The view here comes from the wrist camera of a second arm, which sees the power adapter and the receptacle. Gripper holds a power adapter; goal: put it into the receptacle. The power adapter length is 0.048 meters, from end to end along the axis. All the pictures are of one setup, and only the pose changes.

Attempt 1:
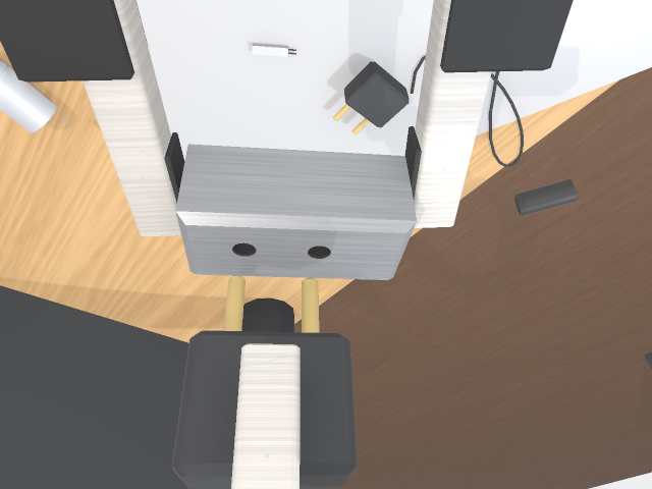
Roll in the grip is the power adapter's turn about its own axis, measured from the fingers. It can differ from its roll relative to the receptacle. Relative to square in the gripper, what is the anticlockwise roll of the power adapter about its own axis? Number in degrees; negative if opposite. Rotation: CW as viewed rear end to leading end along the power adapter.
0

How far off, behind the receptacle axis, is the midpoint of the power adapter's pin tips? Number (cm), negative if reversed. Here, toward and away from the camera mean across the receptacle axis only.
0.8

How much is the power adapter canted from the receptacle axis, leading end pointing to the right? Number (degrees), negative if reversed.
0

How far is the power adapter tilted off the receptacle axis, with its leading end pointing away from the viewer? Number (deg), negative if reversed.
0

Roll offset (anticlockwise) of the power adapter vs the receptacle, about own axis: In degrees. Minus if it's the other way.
0

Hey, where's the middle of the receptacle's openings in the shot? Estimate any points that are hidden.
(282, 251)

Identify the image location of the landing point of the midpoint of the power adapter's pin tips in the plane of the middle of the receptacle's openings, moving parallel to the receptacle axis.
(274, 266)

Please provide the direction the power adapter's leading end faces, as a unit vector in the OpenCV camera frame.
[-0.03, -0.82, 0.56]

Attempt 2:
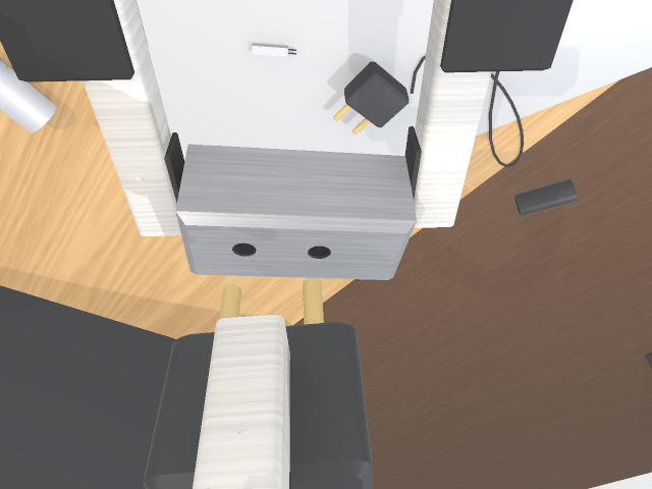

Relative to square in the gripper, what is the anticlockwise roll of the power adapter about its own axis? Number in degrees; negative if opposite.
1

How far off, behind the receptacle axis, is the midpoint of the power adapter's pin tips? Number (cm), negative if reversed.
-0.2

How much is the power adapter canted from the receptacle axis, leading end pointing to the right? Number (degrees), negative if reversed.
0

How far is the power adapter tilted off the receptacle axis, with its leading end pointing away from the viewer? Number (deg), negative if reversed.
13

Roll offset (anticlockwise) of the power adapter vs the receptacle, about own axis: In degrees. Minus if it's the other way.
9

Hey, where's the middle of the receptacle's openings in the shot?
(282, 251)

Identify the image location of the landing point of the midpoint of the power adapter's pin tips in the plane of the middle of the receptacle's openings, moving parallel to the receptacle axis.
(273, 246)

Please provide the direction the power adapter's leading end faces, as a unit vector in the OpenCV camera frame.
[-0.05, -0.68, 0.73]

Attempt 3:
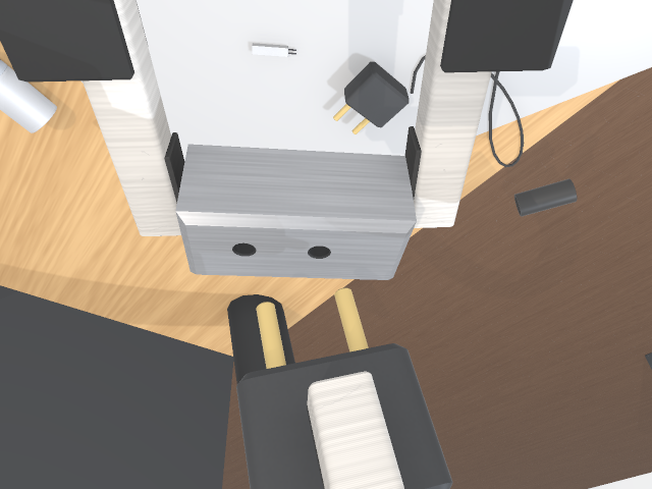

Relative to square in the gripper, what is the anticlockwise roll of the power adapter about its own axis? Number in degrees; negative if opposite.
0

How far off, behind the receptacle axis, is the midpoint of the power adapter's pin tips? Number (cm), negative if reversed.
0.0

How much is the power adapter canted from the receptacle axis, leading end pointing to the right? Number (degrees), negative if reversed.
-12

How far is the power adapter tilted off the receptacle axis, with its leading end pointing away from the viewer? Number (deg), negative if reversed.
0

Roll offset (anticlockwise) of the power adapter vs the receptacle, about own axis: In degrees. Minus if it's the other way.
3

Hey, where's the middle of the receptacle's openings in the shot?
(282, 251)

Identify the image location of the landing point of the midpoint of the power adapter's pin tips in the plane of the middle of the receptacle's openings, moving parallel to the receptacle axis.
(304, 252)

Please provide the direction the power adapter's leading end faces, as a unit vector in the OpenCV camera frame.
[-0.23, -0.82, 0.53]

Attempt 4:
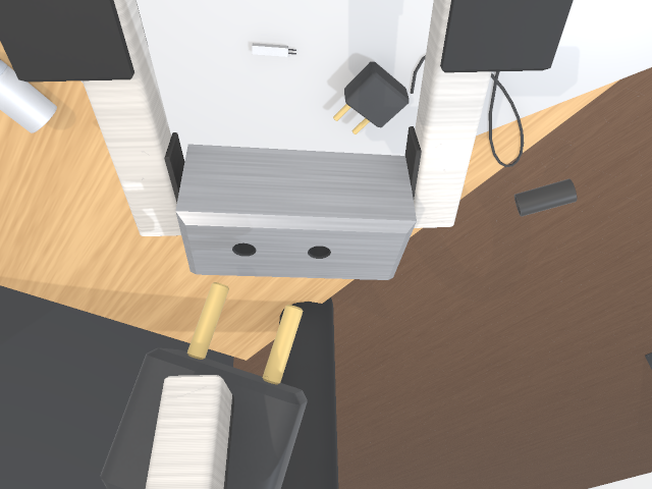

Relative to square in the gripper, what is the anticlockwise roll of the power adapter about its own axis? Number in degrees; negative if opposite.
-4

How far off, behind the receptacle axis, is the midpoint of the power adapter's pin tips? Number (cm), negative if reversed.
0.1

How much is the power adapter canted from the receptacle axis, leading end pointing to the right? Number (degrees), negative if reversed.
16

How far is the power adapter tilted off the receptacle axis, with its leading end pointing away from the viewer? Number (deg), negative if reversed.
-24

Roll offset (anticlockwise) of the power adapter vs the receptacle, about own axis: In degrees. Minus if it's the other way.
7

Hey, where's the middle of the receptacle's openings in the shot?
(282, 251)

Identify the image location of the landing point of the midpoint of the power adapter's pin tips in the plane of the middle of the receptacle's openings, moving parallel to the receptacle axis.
(260, 253)

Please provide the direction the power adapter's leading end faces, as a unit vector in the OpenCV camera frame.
[0.29, -0.93, 0.21]

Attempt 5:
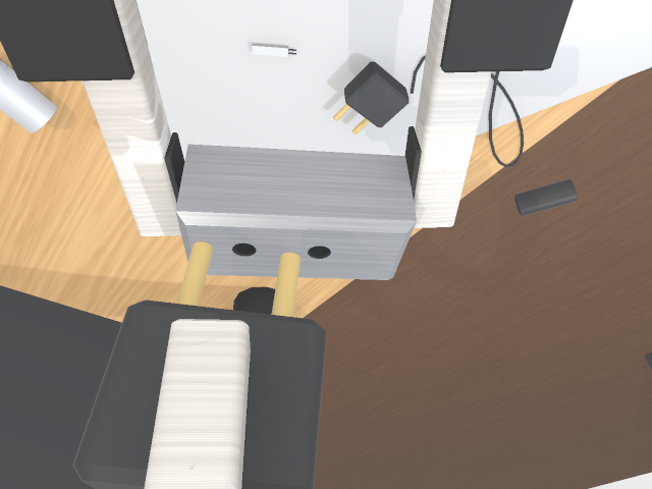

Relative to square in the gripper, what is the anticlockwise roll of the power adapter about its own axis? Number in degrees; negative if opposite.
0

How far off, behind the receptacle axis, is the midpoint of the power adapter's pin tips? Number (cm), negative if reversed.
-1.4

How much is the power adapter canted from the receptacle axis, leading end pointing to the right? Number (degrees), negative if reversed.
6

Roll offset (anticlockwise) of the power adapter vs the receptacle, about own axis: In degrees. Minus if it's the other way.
0

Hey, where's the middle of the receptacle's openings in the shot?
(282, 251)

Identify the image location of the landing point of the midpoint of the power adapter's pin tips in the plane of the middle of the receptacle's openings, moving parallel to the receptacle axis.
(250, 215)

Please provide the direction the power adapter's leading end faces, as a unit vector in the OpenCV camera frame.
[0.08, -0.82, 0.57]

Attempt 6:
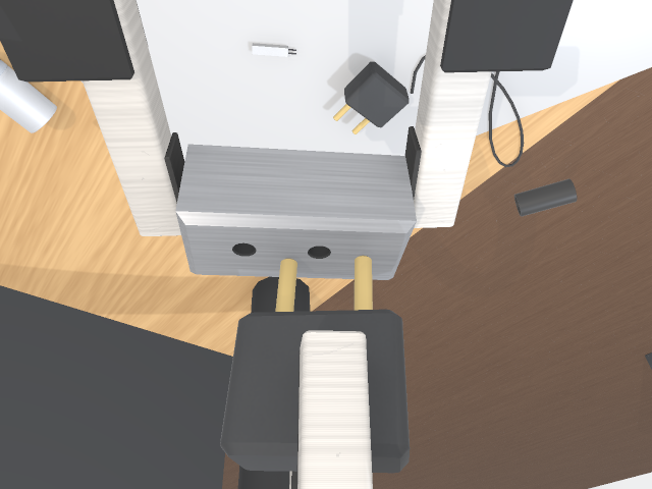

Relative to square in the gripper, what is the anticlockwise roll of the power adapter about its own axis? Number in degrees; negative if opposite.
13

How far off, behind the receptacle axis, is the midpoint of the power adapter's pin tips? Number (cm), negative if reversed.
0.1

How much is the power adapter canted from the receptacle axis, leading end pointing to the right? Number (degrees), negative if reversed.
4

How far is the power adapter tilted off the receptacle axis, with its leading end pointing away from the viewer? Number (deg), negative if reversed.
0

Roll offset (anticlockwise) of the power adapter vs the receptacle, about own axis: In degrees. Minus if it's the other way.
13

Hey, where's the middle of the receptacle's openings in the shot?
(282, 251)

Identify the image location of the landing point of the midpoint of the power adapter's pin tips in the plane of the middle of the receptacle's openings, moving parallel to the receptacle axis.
(325, 254)

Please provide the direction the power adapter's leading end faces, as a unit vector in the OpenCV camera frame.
[0.04, -0.82, 0.57]

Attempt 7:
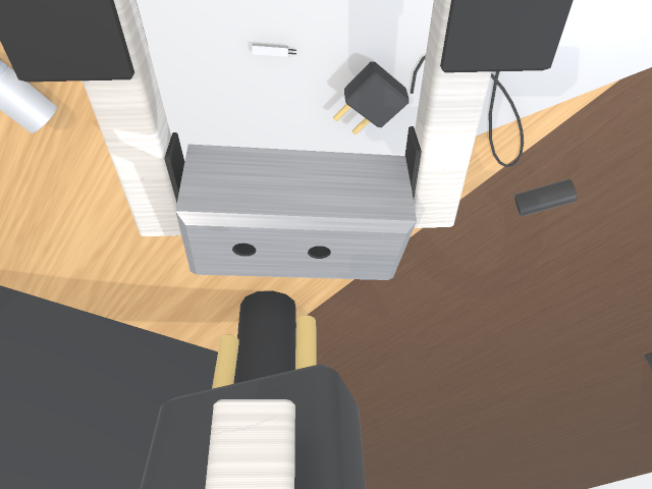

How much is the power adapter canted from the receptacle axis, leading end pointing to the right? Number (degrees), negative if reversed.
1

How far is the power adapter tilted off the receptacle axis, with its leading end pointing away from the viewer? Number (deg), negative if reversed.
14

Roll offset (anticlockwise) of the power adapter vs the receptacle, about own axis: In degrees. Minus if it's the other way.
25

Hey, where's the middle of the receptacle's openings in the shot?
(282, 251)

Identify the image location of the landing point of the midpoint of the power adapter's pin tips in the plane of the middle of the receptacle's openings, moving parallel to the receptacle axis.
(270, 250)

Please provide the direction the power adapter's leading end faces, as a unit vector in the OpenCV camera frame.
[-0.03, -0.66, 0.75]
